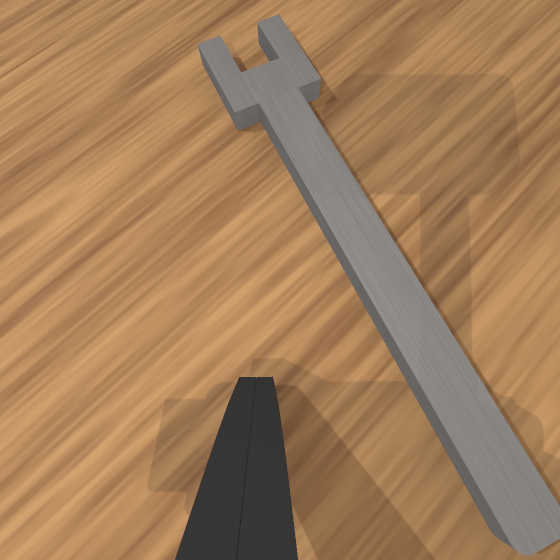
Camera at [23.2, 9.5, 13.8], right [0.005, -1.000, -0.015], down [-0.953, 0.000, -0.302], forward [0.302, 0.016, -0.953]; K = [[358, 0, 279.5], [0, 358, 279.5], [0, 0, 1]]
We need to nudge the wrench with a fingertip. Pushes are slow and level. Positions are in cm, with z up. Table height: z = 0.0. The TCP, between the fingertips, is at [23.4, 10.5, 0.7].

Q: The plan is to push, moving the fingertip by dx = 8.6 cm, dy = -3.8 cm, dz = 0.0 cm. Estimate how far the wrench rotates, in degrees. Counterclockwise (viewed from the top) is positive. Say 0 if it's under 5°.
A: 0

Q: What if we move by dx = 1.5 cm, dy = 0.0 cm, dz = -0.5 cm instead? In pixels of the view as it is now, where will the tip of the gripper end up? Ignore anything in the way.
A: [259, 347]

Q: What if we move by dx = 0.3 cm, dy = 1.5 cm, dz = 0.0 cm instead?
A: [214, 379]
